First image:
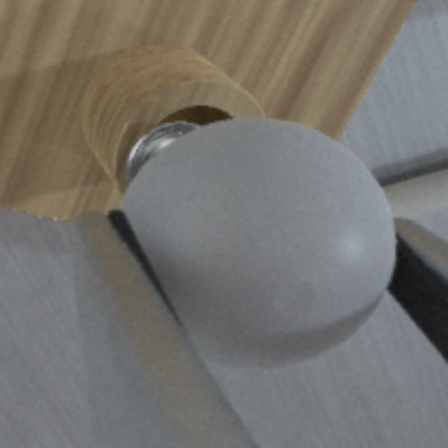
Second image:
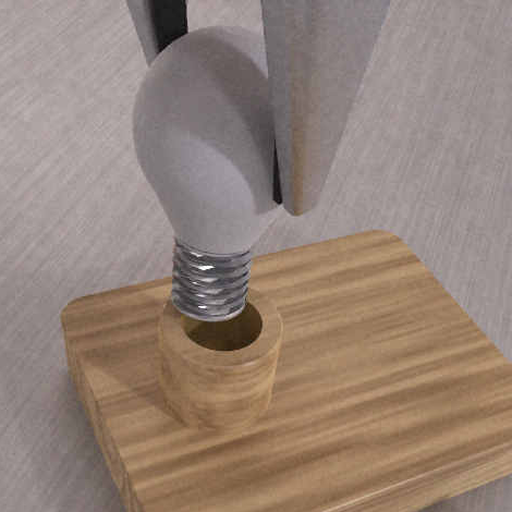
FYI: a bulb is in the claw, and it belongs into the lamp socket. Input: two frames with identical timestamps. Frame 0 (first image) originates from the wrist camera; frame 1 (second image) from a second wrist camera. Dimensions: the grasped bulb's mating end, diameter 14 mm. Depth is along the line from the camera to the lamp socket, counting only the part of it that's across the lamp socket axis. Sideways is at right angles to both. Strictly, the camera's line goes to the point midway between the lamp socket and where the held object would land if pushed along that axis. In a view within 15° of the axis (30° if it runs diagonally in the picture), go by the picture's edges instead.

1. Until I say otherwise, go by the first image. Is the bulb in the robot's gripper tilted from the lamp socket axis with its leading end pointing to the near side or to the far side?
far side
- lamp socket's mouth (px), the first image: (191, 153)
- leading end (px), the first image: (173, 165)
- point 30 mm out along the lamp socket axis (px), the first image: (283, 252)
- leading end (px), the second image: (208, 301)
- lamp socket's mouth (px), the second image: (221, 321)
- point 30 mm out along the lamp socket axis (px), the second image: (235, 177)
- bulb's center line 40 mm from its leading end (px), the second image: (233, 68)
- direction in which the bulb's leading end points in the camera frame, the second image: [-0.13, 0.72, 0.68]
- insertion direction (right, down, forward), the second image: [-0.10, 0.61, 0.79]
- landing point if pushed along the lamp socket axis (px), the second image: (207, 311)
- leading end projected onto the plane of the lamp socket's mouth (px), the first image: (166, 158)
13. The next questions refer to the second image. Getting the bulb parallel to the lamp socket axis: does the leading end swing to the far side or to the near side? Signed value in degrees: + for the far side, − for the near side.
+9
